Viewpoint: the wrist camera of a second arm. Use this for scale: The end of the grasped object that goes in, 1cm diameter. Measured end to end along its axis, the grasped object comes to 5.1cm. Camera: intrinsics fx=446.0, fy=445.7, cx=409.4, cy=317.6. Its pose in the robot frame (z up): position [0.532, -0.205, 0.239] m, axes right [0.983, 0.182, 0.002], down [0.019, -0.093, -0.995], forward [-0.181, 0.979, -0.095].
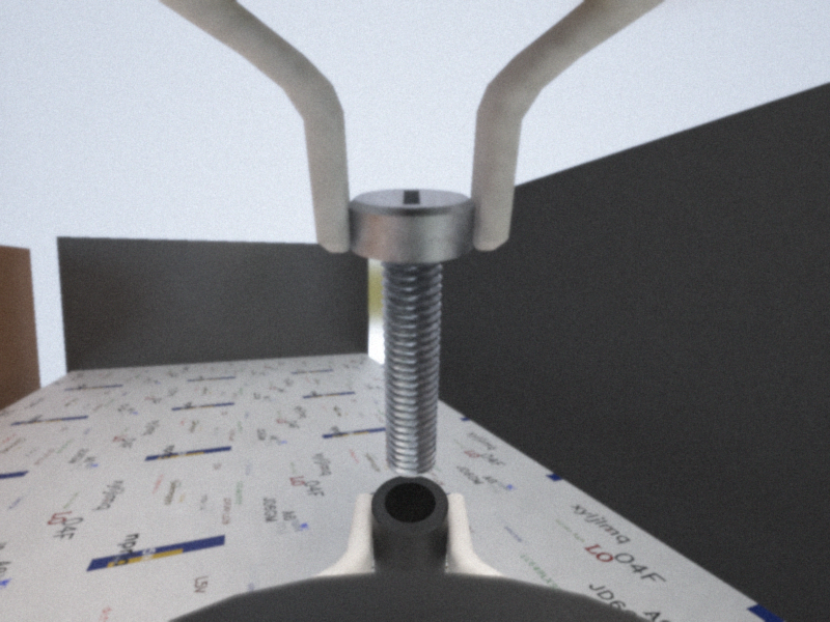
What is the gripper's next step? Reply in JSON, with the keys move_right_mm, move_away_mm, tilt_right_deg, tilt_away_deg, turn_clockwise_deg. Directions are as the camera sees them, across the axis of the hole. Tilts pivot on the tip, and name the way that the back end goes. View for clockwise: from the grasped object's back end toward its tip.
{"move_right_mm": -0.2, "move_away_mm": -0.1, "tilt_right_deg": 0, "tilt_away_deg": 0, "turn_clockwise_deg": 0}

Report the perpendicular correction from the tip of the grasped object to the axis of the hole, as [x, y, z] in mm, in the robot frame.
[-0.2, -0.1, 0.0]

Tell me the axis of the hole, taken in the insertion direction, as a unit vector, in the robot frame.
[-0.06, 0.32, -0.95]

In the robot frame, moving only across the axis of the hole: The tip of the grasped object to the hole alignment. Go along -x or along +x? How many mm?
0.2 mm -x
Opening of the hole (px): [409, 501]
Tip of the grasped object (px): [411, 460]
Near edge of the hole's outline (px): [409, 523]
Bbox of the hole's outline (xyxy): [384, 482, 435, 522]
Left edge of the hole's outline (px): [384, 501]
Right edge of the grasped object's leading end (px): [435, 460]
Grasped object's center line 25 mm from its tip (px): [411, 348]
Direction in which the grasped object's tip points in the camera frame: [0.00, 0.91, 0.41]
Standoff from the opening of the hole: 10.9 mm
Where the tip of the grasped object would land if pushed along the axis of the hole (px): [411, 501]
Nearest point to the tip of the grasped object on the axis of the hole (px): [409, 460]
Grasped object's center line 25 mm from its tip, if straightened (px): [411, 348]
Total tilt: 0°
